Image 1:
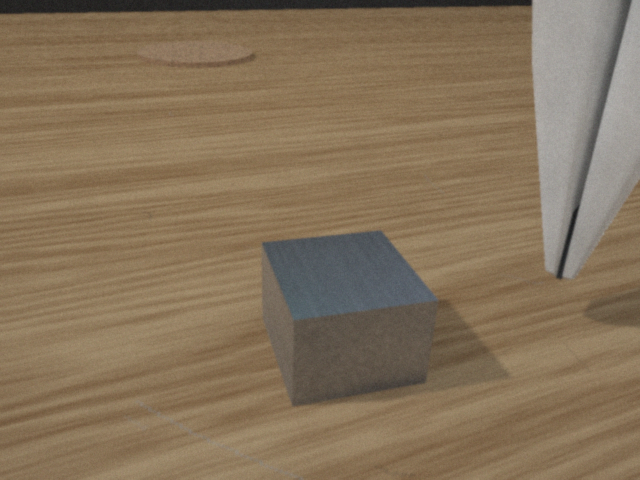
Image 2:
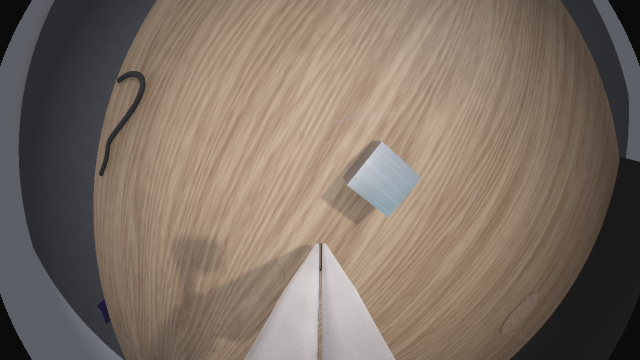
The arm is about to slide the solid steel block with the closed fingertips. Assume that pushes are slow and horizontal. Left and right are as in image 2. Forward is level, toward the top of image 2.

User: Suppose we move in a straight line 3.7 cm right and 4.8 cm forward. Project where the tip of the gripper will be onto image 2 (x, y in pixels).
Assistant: (377, 183)

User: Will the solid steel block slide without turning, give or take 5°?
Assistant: Yes
